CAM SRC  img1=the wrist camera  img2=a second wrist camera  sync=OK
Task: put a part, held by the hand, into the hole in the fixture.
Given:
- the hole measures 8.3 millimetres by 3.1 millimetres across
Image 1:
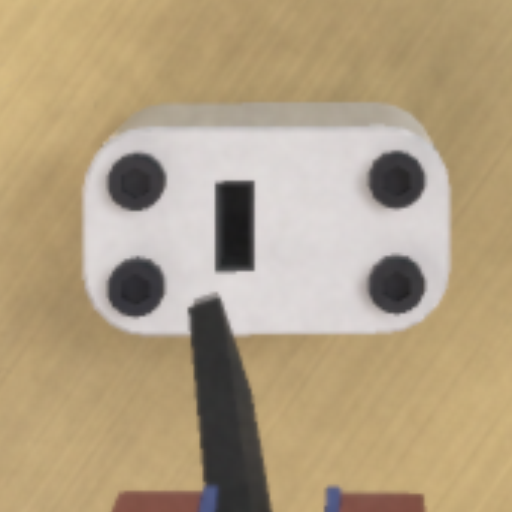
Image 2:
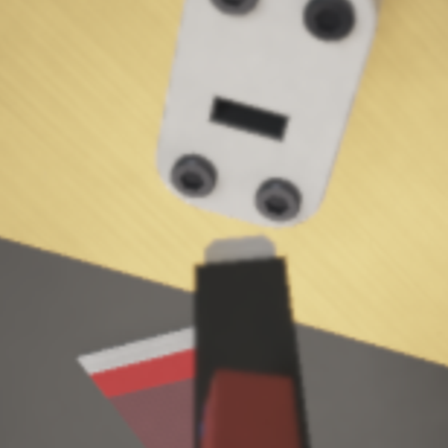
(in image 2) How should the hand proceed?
Swing the part's back end 12° left and 8° farther from the camera, pivoting on its tip. Twist it 17° clockwise, as seen from its back end. Shift the part 3.4 mm left. Then guide it straight in.
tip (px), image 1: (216, 320)
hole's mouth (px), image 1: (235, 226)
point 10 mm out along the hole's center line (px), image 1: (229, 249)
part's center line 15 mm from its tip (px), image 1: (229, 416)
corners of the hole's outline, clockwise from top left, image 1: (219, 185), (250, 185), (250, 267), (219, 267)
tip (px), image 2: (239, 242)
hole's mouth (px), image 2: (248, 118)
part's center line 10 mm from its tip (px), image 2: (243, 301)
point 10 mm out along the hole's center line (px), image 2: (231, 166)
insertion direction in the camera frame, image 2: [0.21, -0.68, 0.71]
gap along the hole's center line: 21.3 mm
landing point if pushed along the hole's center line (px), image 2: (275, 130)
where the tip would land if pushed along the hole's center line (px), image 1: (229, 260)
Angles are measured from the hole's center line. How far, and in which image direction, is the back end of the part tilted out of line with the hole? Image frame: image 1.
7° to the right
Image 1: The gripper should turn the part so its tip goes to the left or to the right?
So the tip goes to the right.
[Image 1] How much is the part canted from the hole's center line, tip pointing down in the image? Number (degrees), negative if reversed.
-12
